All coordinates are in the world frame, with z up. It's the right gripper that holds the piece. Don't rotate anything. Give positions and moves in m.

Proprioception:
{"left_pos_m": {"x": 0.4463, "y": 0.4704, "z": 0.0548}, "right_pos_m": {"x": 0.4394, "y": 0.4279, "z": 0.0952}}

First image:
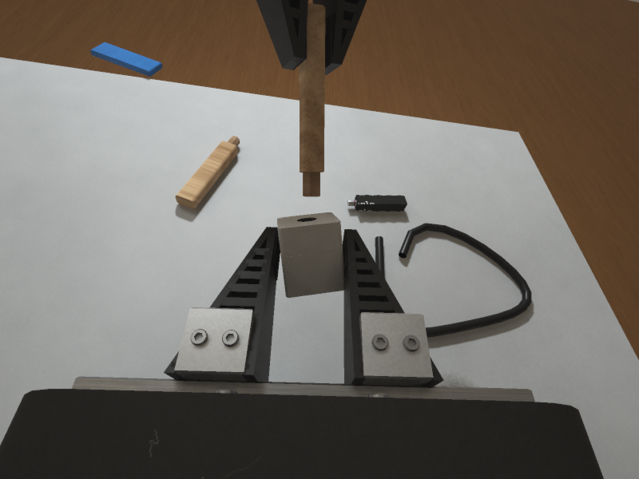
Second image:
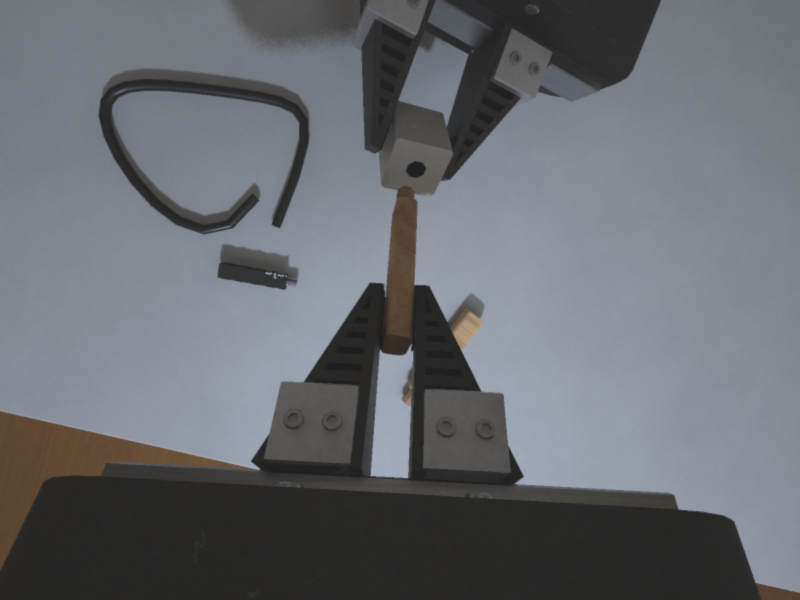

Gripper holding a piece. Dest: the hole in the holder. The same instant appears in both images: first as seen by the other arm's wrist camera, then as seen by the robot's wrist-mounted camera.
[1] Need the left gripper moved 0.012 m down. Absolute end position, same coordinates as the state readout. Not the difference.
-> {"x": 0.4463, "y": 0.4704, "z": 0.0428}
